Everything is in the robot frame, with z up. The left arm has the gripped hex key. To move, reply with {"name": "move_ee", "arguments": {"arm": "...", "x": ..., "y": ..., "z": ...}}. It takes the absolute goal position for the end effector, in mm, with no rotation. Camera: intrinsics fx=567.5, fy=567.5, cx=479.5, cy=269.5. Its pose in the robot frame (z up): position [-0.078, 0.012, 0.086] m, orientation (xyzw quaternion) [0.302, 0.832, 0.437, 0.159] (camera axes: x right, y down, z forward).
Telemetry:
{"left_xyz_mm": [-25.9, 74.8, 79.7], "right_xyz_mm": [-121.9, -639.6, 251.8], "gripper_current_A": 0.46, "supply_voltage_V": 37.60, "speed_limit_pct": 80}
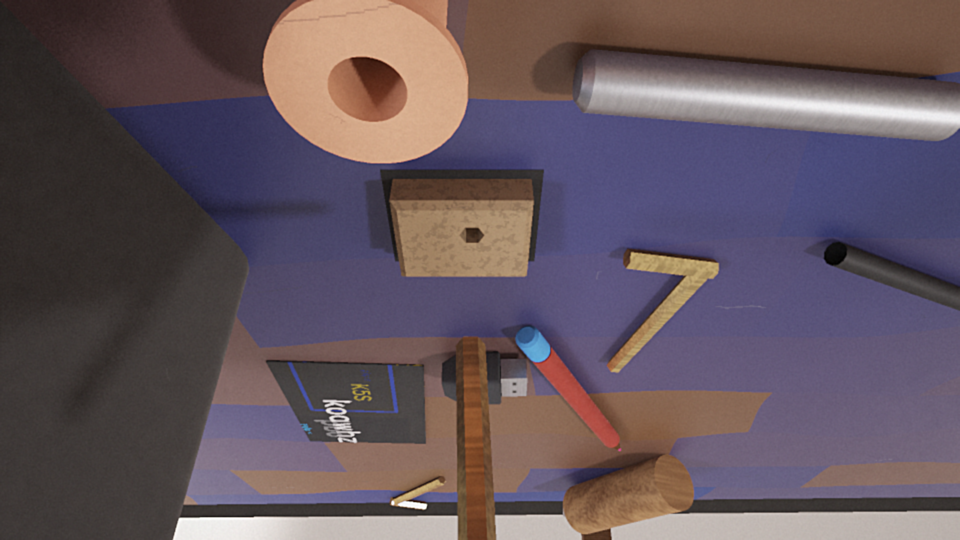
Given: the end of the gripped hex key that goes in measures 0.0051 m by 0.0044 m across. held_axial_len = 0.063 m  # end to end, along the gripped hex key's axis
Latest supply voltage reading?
37.60 V
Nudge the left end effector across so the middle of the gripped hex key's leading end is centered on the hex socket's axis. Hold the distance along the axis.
{"name": "move_ee", "arguments": {"arm": "left", "x": -23.3, "y": 77.9, "z": 80.2}}
